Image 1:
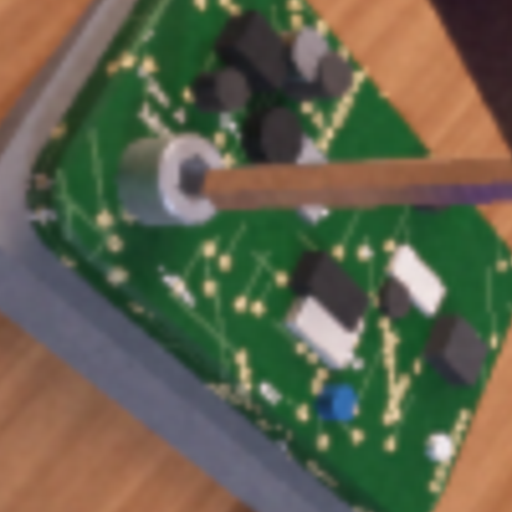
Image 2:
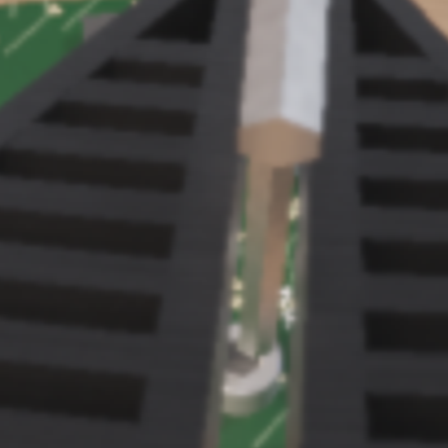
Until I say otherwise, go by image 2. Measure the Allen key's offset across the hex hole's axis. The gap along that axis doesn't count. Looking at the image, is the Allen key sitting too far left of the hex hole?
No
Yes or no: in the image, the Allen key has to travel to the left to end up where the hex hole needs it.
Yes
